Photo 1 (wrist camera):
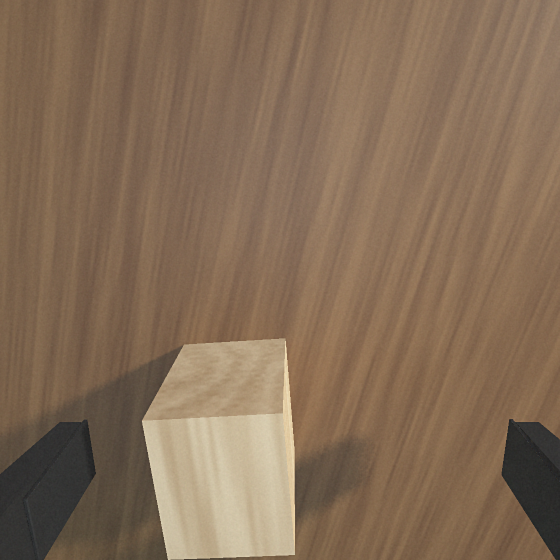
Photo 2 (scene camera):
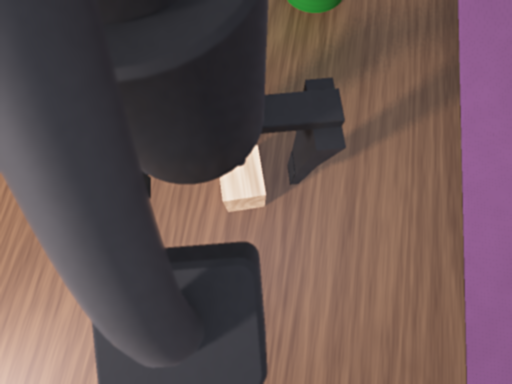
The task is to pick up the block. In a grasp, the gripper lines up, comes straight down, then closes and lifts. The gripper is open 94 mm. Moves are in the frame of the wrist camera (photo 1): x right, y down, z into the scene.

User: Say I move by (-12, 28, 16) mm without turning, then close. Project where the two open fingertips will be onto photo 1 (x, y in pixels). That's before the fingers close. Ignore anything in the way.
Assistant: (70, 527) and (425, 530)

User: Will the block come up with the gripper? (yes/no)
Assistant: no
